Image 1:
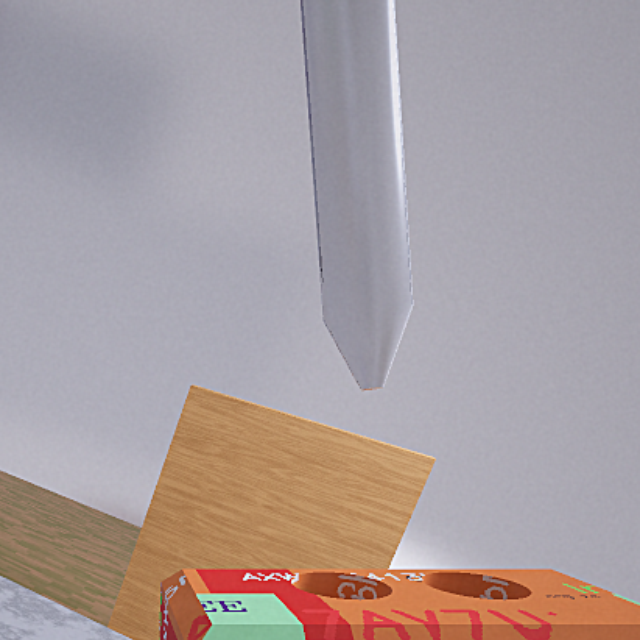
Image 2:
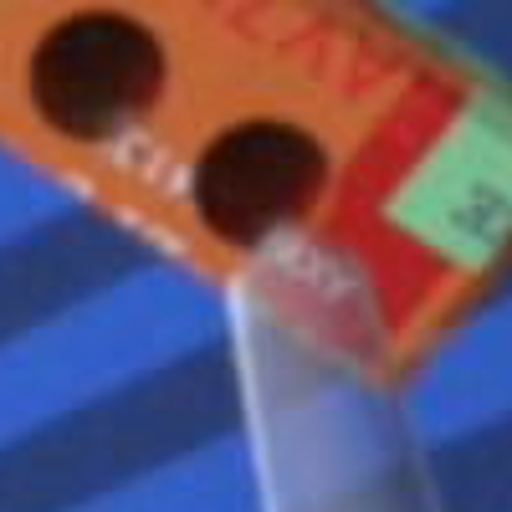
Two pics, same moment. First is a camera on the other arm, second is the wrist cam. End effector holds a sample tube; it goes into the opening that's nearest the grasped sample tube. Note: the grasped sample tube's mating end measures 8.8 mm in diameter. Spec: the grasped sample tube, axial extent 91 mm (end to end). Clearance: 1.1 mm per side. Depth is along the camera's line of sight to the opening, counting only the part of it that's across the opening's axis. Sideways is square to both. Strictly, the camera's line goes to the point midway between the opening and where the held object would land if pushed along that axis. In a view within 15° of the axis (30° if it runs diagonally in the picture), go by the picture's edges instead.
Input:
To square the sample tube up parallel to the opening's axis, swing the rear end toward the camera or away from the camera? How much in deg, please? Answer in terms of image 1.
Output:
Toward, 5°
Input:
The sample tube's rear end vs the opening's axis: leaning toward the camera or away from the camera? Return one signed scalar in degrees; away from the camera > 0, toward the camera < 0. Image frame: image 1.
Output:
5
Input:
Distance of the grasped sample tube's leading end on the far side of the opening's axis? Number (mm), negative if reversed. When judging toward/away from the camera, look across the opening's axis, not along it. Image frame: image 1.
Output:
0
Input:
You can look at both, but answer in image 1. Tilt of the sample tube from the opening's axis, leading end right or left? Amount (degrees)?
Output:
Right, 8°
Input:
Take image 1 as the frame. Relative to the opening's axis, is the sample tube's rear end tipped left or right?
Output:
Left
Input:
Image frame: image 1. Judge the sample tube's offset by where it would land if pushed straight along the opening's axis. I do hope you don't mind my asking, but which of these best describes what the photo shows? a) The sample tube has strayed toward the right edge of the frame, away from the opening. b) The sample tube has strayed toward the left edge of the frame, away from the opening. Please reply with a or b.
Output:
a
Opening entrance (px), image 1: [340, 584]
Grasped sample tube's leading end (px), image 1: [372, 388]
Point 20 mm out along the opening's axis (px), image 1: [355, 409]
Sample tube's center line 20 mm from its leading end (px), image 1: [359, 197]
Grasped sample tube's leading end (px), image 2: [285, 243]
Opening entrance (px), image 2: [262, 185]
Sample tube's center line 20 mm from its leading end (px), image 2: [320, 383]
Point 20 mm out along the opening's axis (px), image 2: [291, 254]
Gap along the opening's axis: 22 mm
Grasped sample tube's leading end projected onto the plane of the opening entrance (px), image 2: [253, 168]
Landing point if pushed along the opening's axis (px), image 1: [354, 586]
